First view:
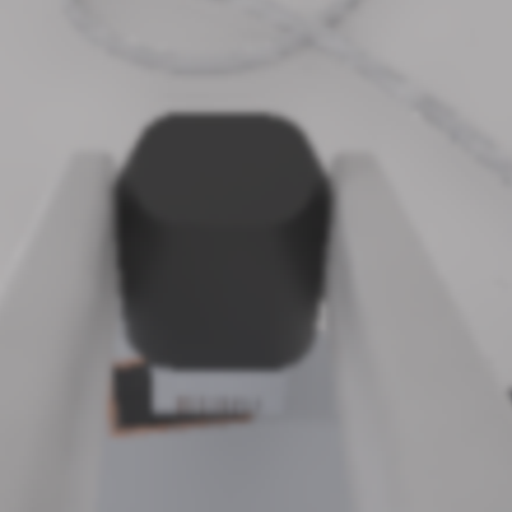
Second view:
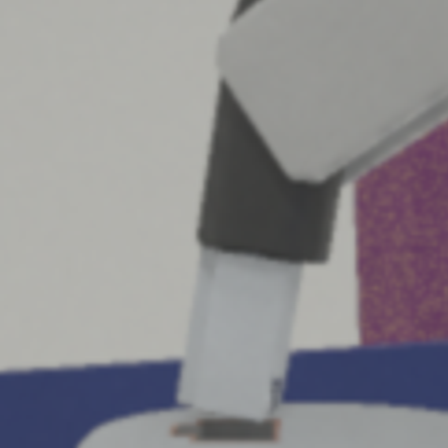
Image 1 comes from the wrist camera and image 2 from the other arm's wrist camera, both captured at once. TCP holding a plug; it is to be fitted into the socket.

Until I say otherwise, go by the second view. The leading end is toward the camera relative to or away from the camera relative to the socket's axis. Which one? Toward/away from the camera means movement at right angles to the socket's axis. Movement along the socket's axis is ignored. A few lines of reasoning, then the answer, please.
The second view: leading end at (237, 411), socket at (236, 430)
The first view: leading end at (219, 379), socket at (177, 391)
Let g be the gap along the axis, d the offset away from the second view's camera, and s the offset to the right in the second view
s ≈ 0.1 mm
In the second view it looks 1.8 mm out along the axis: 0.99 g + 0.17 d = 1.8
In the first view it looks 3.9 mm across the axis (right is positive): 1.0 d - 0.01 s = 3.9
Solving: g = 1.1 mm, d = 3.9 mm
Answer: away
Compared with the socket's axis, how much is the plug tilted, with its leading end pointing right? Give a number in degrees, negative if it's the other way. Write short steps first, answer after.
Leading end at (237, 411)
20 mm back along its center line: (271, 201)
If it were straight, that would be at (237, 198)
The difference has a component of 34.3 px right
At about 10.76 px/mm, that's 34.3 / 10.76 = 3.2 mm
Its back end leans asin(3.2 / 20) = 9° that way, so its leading end points left
Answer: -9
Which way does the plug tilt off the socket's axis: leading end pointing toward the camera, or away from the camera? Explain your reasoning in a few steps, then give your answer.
If it were straight, the plug would be seen about 81° from end-on
It's seen about 84° from end-on
Its back end leans 84 - 81 = 3° away from the camera, so its leading end points toward the camera
Answer: toward
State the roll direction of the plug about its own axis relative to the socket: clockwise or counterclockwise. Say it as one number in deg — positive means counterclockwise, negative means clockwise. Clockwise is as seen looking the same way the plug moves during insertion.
-7
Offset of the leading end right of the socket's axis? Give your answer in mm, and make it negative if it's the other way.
0.1
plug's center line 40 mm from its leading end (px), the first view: (223, 168)
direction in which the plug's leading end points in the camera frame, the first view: [0.02, 0.41, 0.91]
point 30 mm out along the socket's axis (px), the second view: (236, 98)
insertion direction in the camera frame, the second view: [0.00, 0.96, 0.28]
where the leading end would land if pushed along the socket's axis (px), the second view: (237, 423)
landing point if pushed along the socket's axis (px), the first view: (220, 386)
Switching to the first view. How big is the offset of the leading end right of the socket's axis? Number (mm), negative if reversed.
3.9
